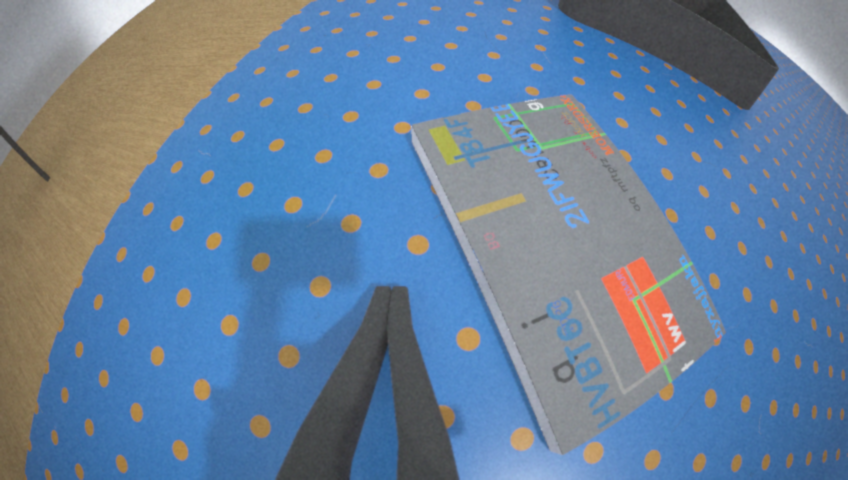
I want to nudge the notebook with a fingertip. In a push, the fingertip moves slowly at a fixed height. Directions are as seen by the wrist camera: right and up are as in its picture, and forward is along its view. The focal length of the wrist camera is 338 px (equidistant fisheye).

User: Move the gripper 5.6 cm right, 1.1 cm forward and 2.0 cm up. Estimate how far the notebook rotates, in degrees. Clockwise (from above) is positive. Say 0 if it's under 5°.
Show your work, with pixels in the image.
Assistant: The push goes from (392, 299) to (538, 243).
In the image, it goes mostly right.
The center of mass is at (576, 232).
The push's line passes through the center of mass.
Pushing right, through the center of mass, slides it with almost no turn.
Answer: 0

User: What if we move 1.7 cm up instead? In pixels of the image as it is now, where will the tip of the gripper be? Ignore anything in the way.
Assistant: (391, 249)
